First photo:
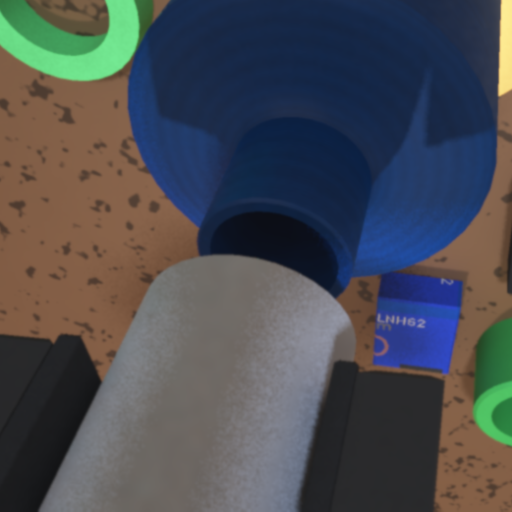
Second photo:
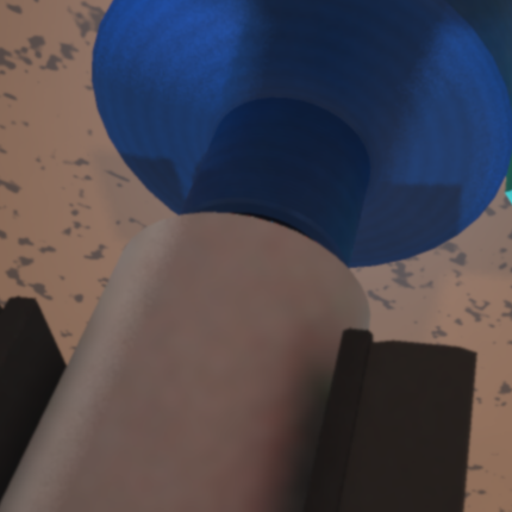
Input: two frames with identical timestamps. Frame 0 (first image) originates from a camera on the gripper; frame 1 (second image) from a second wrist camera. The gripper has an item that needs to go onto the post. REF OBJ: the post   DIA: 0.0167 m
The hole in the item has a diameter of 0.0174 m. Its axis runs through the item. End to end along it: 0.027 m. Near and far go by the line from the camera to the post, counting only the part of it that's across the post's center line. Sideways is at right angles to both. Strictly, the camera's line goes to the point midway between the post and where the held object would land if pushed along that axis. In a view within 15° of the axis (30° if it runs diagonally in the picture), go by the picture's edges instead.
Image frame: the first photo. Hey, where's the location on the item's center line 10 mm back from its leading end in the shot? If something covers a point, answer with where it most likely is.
(223, 411)
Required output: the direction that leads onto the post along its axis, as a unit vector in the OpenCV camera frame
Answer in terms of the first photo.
[0.10, -0.69, 0.72]
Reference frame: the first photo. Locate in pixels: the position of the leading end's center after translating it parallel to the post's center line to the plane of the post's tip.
(268, 280)
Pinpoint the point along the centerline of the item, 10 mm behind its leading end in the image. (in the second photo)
(212, 400)
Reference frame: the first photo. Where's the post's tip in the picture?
(274, 260)
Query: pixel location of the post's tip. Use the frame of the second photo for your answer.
(257, 264)
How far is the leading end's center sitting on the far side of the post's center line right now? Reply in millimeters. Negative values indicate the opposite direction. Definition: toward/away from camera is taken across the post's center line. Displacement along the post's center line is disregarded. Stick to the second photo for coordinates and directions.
-3
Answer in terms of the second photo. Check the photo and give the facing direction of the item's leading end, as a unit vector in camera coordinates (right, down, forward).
[0.10, -0.69, 0.72]
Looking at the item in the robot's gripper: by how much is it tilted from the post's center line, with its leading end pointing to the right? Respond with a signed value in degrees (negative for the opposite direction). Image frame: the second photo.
0.1
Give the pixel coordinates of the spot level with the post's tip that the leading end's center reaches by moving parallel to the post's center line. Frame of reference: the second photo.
(265, 241)
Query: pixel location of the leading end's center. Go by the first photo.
(251, 328)
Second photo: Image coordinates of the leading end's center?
(245, 299)
